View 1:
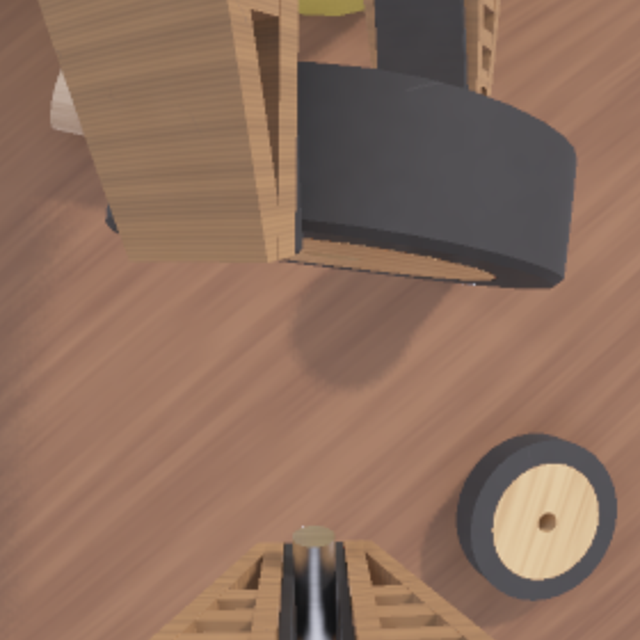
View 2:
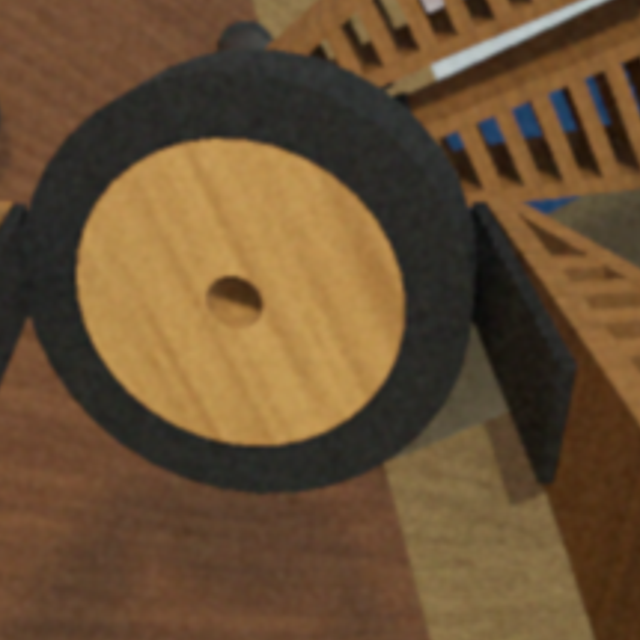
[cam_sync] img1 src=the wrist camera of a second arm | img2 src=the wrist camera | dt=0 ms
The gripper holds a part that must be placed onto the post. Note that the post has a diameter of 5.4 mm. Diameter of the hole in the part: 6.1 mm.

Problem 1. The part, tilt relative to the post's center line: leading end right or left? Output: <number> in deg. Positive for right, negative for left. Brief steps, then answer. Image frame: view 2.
Leading end at [264, 254]
10 mm back along its center line: [242, 289]
If it were straight, that would be at [267, 294]
The difference has a component of 24.7 px left
At about 9.52 px/mm, that's 24.7 / 9.52 = 2.6 mm
Its tail end leans asin(2.6 / 10) = 15° that way, so its leading end points right
=> +15
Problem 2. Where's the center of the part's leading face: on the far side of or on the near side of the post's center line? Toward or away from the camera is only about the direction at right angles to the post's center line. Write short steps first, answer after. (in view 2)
View 2: leading end at [264, 254], post at [254, 177]
View 1: leading end at [333, 256], post at [313, 536]
Let g be the gap along the axis, d the offset away from view 2's camera, and s the offset to the right in view 2
s ≈ 0.5 mm
In view 2 it looks 9.0 mm out along the axis: 0.35 g + 0.94 d = 9.0
In view 1 it looks 29.3 mm out along the axis: 0.86 g + 0.2 d - 0.46 s = 29.3
Solving: g = 35.2 mm, d = -3.5 mm
=> near side
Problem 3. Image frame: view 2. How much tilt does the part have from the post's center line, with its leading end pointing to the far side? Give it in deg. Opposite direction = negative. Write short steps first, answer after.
Leading end at [264, 254]
10 mm back along its center line: [242, 289]
If it were straight, that would be at [267, 294]
The difference has a component of 5.3 px to the near side
At about 8.35 px/mm, that's 5.3 / 8.35 = 0.6 mm
Its tail end leans asin(0.6 / 10) = 3° that way, so its leading end points to the far side
=> +3
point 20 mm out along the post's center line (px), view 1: [309, 384]
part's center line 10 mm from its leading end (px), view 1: [344, 165]
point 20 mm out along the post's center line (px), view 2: [258, 230]
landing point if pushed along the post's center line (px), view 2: [256, 154]
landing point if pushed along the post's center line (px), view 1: [339, 543]
